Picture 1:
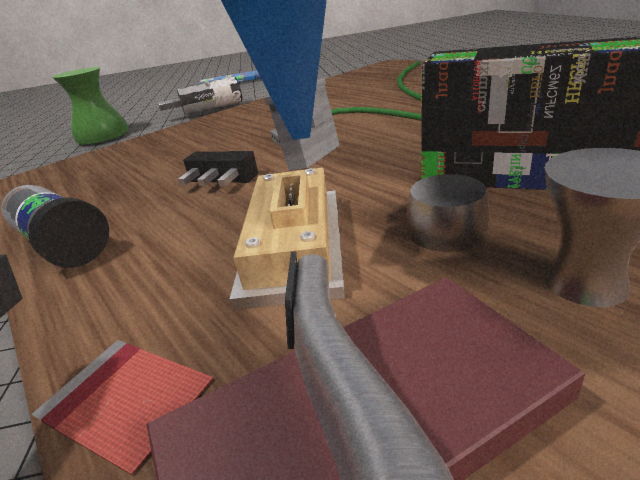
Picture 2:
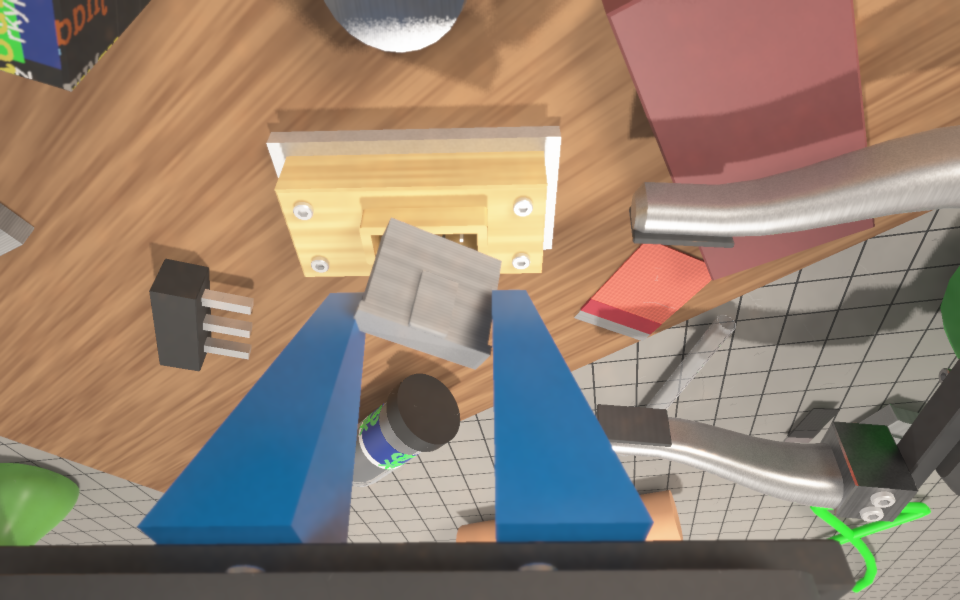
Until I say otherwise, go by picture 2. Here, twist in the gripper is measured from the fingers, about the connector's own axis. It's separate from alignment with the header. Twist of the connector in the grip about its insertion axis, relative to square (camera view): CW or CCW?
CW
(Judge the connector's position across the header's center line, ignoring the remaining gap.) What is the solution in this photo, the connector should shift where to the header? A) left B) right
A
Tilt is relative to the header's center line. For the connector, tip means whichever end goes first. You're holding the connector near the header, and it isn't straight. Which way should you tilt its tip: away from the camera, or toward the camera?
away
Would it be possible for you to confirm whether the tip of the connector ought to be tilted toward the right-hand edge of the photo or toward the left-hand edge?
It ought to be tilted toward the left-hand edge.
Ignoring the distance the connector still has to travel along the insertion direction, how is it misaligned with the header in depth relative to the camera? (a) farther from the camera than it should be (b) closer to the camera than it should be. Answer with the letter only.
b
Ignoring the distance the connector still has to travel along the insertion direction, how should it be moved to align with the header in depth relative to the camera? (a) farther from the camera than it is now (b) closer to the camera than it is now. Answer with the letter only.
a
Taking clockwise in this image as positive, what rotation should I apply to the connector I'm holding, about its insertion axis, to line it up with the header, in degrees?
-25°
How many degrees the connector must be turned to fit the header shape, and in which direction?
25° counterclockwise
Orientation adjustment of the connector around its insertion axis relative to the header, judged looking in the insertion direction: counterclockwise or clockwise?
counterclockwise
